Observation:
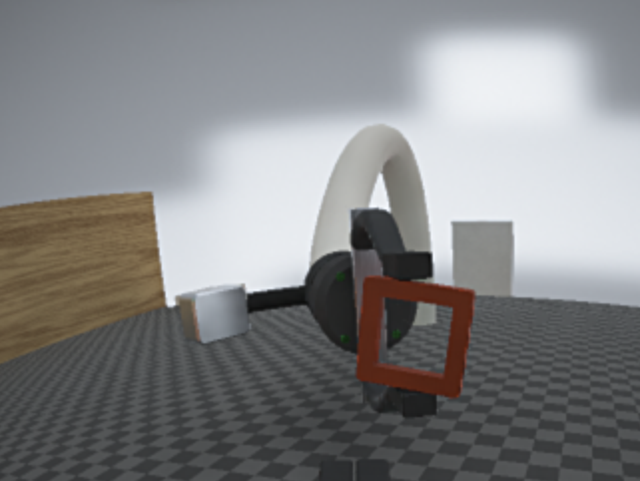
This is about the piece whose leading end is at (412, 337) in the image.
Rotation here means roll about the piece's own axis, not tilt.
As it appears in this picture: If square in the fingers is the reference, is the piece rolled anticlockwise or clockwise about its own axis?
Clockwise
